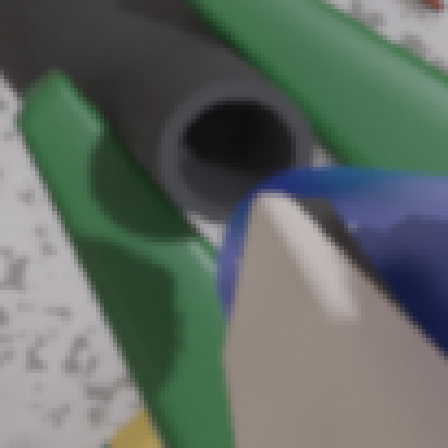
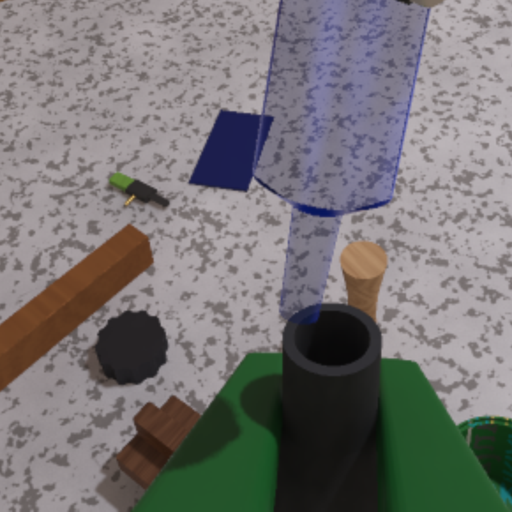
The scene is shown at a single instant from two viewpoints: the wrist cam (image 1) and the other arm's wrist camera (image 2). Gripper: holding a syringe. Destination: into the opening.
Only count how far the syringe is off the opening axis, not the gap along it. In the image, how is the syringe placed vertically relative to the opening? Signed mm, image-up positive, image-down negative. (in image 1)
-6.0 mm
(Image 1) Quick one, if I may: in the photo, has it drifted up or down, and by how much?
Down, 6.0 mm
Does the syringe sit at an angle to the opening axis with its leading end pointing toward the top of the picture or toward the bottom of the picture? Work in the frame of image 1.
down
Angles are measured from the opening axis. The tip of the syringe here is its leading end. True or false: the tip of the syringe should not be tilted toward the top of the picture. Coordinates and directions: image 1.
False
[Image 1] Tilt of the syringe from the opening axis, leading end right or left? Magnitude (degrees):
4 degrees right
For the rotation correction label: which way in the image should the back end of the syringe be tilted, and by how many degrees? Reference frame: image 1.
Right, 4°
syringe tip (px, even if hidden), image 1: (268, 261)
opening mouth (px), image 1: (236, 154)
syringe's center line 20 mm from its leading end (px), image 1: (350, 283)
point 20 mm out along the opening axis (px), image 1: (327, 240)
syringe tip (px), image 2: (298, 313)
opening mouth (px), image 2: (332, 337)
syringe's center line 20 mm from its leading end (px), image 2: (328, 148)
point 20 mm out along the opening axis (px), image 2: (336, 204)
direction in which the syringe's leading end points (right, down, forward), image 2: [-0.16, 0.96, 0.23]
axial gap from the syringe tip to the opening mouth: 7.9 mm
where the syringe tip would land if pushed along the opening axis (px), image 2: (298, 364)
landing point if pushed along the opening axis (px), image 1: (235, 226)
